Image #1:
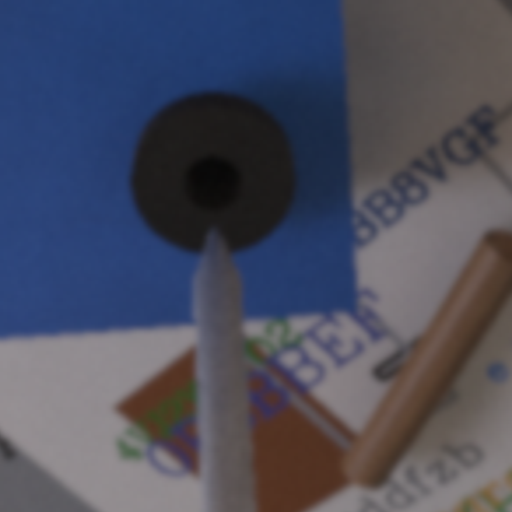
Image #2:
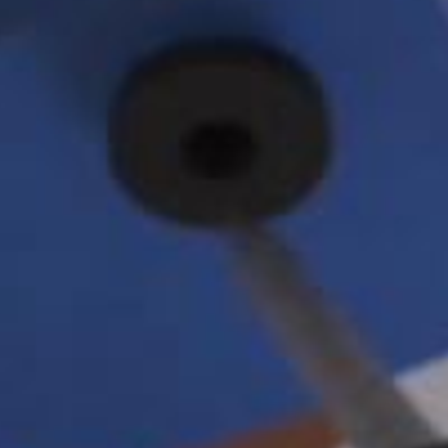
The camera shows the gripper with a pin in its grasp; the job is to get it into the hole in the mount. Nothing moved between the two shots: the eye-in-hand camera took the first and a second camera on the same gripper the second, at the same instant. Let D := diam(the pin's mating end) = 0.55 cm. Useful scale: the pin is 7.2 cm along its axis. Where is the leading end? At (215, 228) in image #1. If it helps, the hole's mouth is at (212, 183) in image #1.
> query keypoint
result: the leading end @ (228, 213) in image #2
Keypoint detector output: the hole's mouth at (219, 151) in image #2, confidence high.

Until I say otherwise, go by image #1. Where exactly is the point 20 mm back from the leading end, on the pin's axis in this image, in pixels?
(221, 361)

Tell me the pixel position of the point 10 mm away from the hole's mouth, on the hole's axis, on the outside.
(211, 220)

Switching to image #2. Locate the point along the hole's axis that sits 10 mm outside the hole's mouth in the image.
(221, 214)

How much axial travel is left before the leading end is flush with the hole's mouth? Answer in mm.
10.7 mm

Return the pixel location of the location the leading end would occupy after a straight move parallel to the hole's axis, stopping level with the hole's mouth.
(225, 145)

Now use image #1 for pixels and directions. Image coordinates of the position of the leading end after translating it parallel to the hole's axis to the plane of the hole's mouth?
(216, 189)

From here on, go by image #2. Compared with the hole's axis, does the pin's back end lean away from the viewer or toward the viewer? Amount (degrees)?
toward, 9°

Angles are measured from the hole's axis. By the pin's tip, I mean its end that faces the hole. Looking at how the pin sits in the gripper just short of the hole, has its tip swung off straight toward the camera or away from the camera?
Its tip has swung 9° away from the camera.

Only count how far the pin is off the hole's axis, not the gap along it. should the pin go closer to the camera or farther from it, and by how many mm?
farther from the camera, 0.7 mm

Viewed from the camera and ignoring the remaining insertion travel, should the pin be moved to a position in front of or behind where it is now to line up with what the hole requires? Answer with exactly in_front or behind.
behind

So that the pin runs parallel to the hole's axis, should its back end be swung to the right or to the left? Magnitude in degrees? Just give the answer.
left, 17°

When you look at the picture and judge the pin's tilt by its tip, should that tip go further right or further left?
The tip should go further right.

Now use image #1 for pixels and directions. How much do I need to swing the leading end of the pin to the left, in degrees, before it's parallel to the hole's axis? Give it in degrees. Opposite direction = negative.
-4

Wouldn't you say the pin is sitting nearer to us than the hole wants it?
No

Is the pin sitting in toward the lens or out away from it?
out
